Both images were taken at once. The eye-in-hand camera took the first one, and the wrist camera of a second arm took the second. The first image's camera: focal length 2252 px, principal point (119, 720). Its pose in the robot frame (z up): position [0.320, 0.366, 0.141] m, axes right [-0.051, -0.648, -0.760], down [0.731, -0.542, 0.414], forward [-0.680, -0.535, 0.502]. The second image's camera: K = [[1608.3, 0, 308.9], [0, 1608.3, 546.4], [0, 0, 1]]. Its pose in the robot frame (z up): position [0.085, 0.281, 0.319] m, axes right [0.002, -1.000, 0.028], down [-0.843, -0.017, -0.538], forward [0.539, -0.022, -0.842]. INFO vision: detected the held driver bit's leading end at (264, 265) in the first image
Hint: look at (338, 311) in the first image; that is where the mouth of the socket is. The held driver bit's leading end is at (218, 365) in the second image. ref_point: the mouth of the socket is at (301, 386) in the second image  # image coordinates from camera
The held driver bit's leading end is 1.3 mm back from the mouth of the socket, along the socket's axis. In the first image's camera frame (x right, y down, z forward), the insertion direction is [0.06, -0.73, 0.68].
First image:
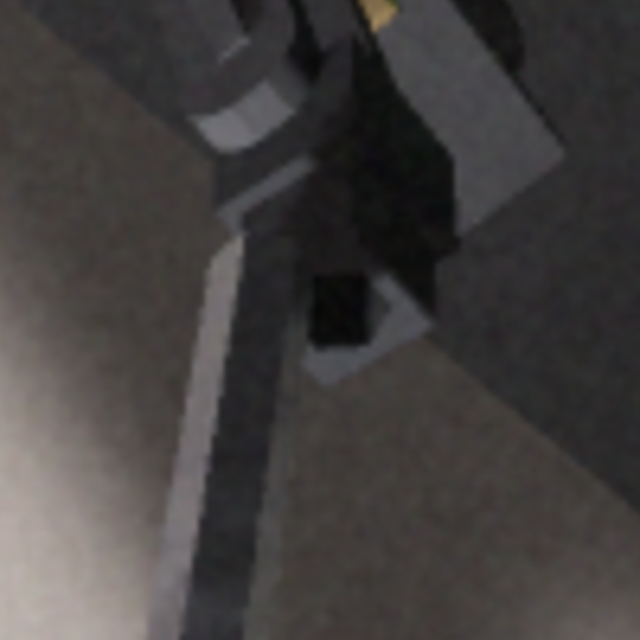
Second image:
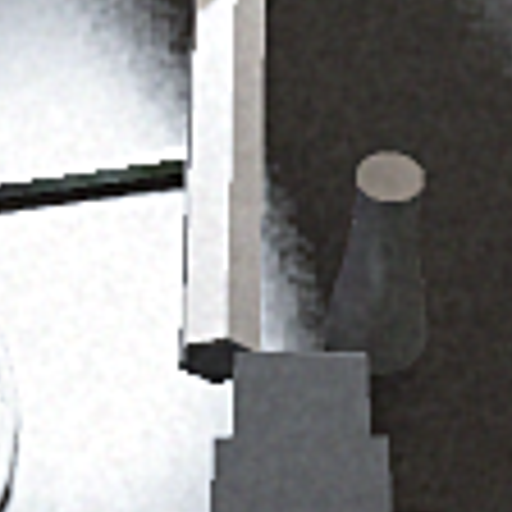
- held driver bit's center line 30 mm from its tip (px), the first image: (220, 551)
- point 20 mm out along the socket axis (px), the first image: (340, 482)
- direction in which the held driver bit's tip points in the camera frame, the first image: [0.14, -0.77, 0.62]
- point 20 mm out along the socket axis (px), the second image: (302, 225)
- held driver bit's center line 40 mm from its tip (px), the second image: (227, 35)
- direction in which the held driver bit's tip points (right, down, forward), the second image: [0.00, 0.90, -0.44]
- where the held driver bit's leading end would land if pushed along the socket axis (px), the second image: (217, 376)
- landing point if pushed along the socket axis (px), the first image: (264, 256)
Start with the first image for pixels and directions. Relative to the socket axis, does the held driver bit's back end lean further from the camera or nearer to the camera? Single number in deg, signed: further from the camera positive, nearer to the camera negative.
3
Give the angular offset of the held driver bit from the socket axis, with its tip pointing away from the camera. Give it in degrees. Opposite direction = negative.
-3
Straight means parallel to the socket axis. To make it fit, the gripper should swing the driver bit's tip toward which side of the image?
Left
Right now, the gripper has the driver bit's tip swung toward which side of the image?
Right
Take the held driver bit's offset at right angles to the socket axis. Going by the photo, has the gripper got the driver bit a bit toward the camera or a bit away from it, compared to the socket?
A bit toward the camera, 5.3 mm.
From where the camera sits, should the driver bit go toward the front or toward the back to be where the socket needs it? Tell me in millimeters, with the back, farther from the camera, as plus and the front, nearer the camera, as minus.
+5.3 mm
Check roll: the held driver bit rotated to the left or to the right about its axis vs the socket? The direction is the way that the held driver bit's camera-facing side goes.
right
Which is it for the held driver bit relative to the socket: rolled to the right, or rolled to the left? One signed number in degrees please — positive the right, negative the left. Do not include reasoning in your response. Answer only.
18
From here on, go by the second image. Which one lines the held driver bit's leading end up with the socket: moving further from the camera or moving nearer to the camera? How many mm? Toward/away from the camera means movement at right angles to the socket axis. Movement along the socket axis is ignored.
further, 1.2 mm
